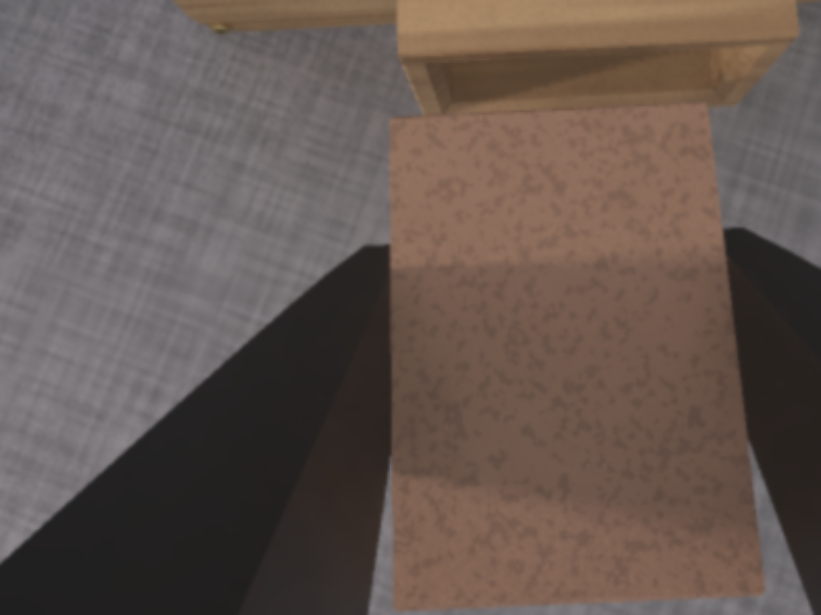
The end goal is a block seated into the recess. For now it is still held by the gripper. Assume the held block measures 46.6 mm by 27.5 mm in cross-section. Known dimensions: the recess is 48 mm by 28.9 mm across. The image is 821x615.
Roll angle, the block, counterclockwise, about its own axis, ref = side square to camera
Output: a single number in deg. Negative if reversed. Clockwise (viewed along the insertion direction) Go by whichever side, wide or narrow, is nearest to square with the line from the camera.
-2

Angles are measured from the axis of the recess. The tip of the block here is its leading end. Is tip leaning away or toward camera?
away

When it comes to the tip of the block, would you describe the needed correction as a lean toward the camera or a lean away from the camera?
Toward

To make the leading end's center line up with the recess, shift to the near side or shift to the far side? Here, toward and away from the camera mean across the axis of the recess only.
Far side

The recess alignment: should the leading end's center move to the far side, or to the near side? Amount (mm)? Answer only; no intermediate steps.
Far side, 5 mm

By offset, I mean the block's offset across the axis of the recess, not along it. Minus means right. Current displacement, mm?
8 mm

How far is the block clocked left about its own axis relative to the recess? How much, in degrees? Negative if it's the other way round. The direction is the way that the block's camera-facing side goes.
0

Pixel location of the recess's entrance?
(588, 84)

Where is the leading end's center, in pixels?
(546, 138)

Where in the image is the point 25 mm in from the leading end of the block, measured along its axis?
(555, 292)

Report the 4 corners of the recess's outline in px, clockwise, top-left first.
(438, 66), (752, 50), (714, 100), (452, 113)

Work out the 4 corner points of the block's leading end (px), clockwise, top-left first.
(394, 116), (702, 101), (674, 157), (415, 170)

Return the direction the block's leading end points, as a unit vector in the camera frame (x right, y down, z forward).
[-0.04, -0.95, 0.31]

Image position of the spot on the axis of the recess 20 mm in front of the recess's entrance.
(596, 202)

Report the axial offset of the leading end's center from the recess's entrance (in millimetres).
10 mm

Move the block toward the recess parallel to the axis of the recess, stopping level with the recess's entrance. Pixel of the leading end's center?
(542, 79)
